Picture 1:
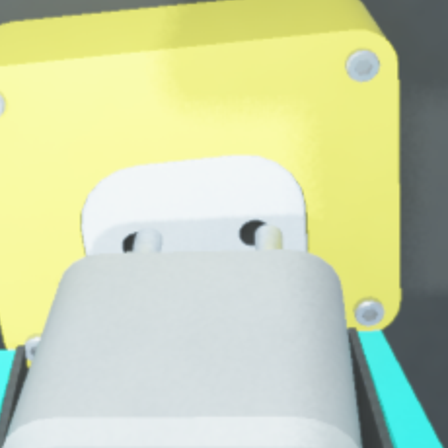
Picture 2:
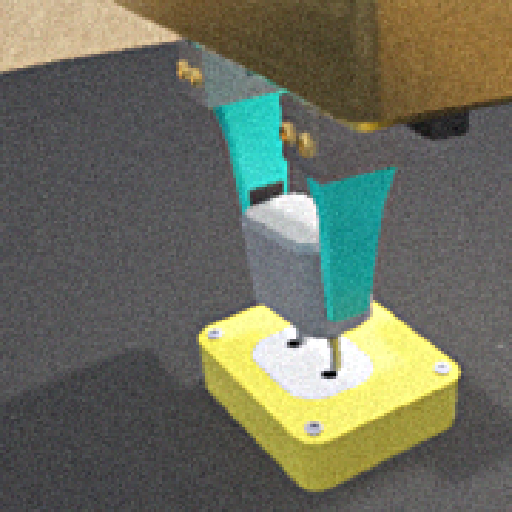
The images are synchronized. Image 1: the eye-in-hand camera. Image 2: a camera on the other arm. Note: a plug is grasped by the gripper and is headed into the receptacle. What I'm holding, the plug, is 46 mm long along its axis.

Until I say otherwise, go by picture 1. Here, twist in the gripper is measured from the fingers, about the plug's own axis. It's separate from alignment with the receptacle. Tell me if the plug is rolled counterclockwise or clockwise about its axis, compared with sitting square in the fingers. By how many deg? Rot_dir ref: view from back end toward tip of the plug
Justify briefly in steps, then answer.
Across its tip, its midline runs from (136, 237) to (282, 233)
Square in the fingers, that would run from (136, 233) to (282, 237)
So it's rolled about 3° counterclockwise
So: 3° counterclockwise
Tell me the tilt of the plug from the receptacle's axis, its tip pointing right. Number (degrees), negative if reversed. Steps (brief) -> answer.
Tip at (209, 235)
30 mm back along its center line: (193, 388)
If it were straight, that would be at (221, 379)
The difference has a component of 28.1 px left
At about 8.05 px/mm, that's 28.1 / 8.05 = 3.5 mm
Its back end leans asin(3.5 / 30) = 7° that way, so its tip points right
So: +7
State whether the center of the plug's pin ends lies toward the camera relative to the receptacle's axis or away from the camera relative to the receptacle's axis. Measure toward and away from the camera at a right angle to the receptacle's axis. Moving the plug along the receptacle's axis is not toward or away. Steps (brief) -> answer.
Picture 1: tip at (209, 235), receptacle at (196, 239)
Picture 2: tip at (320, 354), receptacle at (311, 358)
Let g be the gap along the axis, d the offset away from picture 1's camera, and s the offset to the right in picture 1
s ≈ 2.1 mm
In picture 1 it looks -0.5 mm out along the axis: 0.58 g + 0.81 d - 0.01 s = -0.5
In picture 2 it looks 1.0 mm out along the axis: 0.79 g - 0.31 d - 0.53 s = 1.0
Solving: g = 1.9 mm, d = -2.0 mm
So: Toward
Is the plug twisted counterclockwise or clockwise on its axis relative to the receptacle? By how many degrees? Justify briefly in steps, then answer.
Across its tip, its midline runs from (136, 237) to (282, 233)
Matched to the receptacle, that would run from (137, 237) to (282, 232)
So it's rolled about 1° clockwise
So: 1° clockwise
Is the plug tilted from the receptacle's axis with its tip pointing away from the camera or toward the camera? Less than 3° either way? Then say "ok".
ok
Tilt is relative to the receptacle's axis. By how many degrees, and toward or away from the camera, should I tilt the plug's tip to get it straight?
2 degrees, away from the camera.
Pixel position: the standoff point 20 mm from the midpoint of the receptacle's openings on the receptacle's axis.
(201, 326)
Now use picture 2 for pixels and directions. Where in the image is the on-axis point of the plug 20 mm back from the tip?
(311, 297)
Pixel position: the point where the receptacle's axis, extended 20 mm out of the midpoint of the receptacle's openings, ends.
(309, 304)
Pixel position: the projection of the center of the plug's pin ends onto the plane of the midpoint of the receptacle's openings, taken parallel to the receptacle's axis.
(320, 359)
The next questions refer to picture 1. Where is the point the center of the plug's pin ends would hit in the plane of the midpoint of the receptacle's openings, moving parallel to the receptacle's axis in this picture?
(208, 228)
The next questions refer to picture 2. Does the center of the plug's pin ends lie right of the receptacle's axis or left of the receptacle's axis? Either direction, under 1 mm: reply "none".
Right
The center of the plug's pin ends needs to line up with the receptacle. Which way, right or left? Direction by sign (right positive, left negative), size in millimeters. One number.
-2.8
